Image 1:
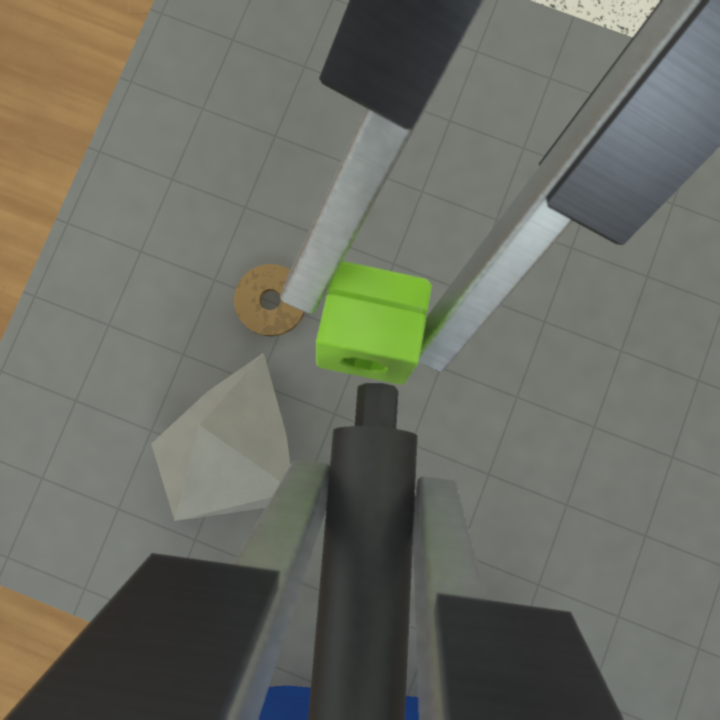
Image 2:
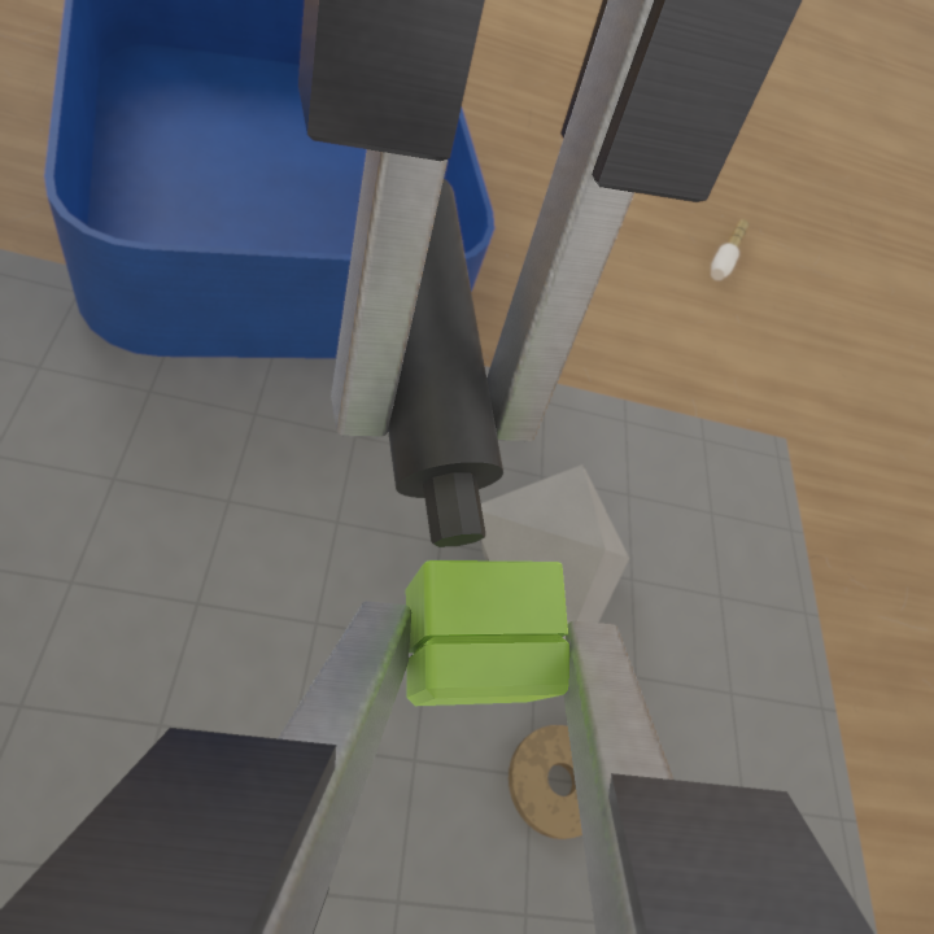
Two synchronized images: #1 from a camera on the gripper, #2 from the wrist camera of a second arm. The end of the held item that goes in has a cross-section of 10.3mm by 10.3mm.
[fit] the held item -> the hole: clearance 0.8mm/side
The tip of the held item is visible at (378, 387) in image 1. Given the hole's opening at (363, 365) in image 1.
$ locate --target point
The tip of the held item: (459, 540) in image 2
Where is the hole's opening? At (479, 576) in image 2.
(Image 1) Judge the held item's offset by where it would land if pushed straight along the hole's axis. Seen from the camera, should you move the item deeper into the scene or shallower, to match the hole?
Deeper
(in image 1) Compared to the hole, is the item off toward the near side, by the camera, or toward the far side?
Toward the near side, 4.0 mm.
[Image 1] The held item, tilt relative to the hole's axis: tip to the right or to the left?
Left
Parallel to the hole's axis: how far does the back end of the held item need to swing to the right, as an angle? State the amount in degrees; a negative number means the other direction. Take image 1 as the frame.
-7.0
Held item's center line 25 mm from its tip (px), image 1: (371, 482)
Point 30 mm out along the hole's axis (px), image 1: (341, 473)
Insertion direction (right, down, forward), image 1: [0.19, -0.95, 0.26]
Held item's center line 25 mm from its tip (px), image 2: (441, 424)
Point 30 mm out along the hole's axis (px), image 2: (473, 439)
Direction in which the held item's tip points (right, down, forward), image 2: [0.16, 0.94, -0.30]
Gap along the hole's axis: 6.1 mm
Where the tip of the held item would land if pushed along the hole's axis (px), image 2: (460, 571)
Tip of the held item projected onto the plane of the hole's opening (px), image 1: (382, 365)
